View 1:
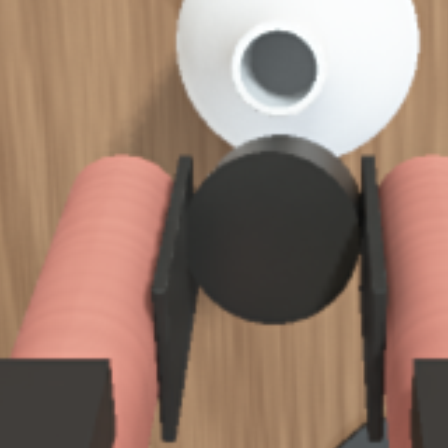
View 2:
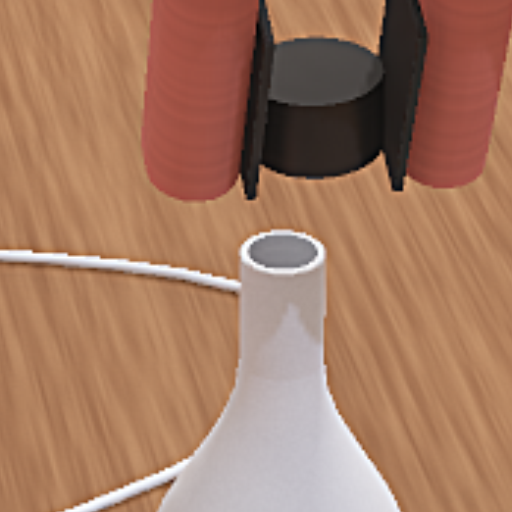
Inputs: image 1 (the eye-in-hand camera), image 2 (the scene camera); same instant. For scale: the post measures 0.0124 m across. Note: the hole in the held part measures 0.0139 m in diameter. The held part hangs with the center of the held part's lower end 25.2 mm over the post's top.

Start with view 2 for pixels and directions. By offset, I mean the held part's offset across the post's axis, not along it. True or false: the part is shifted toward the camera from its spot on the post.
True

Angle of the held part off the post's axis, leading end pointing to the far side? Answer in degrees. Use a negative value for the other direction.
2

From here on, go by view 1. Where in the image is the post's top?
(278, 69)

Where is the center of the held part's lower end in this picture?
(282, 215)

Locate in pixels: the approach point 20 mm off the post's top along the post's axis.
(268, 82)

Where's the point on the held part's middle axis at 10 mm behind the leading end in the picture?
(272, 236)

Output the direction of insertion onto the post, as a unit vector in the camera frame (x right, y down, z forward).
[0.03, -0.20, 0.98]

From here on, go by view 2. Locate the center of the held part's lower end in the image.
(316, 144)

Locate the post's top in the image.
(282, 251)

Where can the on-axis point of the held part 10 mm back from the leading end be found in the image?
(314, 80)

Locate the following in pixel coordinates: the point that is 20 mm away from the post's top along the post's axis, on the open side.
(284, 129)

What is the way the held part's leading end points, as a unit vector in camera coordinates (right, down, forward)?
[0.00, 0.82, 0.57]

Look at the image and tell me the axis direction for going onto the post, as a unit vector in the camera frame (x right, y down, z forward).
[-0.03, 0.84, 0.53]

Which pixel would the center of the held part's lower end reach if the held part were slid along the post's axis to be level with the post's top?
(313, 302)

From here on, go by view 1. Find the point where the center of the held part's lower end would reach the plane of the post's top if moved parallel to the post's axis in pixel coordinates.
(292, 180)
